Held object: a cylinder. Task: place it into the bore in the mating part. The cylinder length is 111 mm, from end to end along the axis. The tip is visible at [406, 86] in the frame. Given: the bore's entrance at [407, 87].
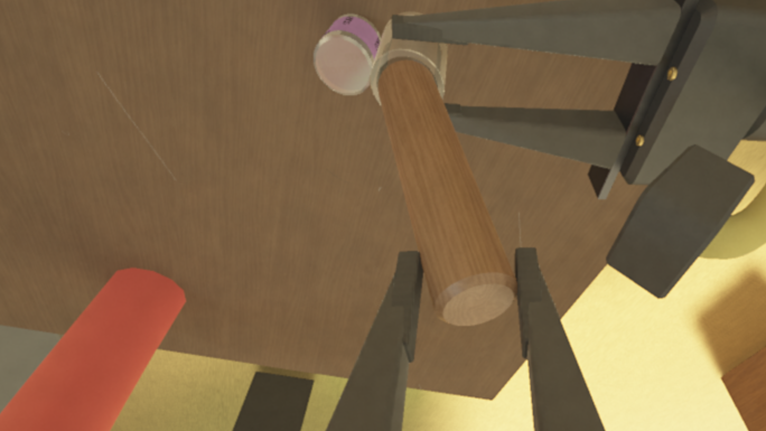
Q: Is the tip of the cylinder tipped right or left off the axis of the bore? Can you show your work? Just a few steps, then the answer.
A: Tip at [406, 86]
50 mm back along its center line: [431, 162]
If it were straight, that would be at [391, 160]
The difference has a component of 39.4 px right
At about 3.01 px/mm, that's 39.4 / 3.01 = 13.1 mm
Its tail end leans asin(13.1 / 50) = 15° that way, so its tip points left
Answer: left
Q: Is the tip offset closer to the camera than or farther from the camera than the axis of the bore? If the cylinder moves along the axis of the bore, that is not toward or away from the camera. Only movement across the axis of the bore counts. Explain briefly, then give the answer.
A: Tip at [406, 86], bore at [407, 87]
Gap along the axis ≈ 3.0 mm
Pushed straight in, it lands at [406, 82]
Its miss has a component of 4.3 px closer to the camera
Scale that way ≈ 2.24 px/mm
Offset = 4.3 / 2.24 = 1.9 mm
Answer: closer
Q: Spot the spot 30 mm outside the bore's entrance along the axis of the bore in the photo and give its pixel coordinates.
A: [399, 127]
